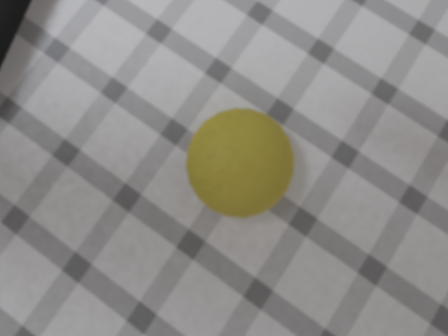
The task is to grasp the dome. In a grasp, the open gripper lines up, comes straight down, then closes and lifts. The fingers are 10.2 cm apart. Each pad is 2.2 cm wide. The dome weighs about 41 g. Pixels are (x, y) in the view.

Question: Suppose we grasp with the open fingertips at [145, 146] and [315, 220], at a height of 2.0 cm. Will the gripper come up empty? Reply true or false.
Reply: true
